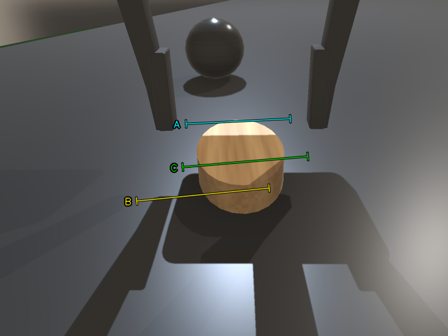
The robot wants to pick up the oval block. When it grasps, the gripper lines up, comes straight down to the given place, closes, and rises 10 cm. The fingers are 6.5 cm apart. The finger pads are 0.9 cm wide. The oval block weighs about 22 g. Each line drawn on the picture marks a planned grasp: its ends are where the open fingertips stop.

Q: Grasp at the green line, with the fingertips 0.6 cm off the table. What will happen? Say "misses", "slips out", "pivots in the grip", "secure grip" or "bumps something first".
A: secure grip
